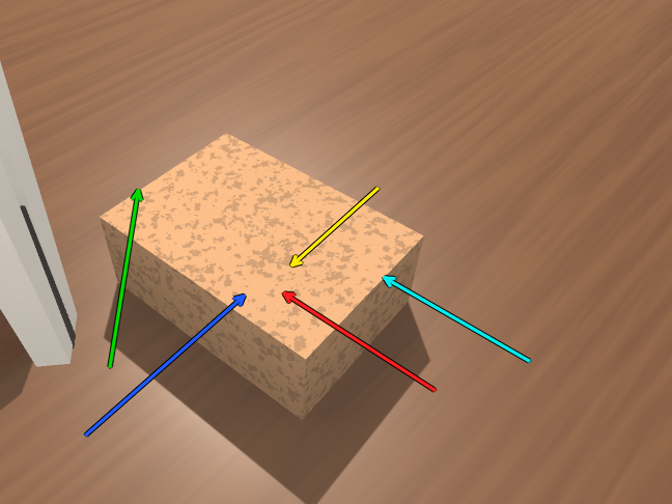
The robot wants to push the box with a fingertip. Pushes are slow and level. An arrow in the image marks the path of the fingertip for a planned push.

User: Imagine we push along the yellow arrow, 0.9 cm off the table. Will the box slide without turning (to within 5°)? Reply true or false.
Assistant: false
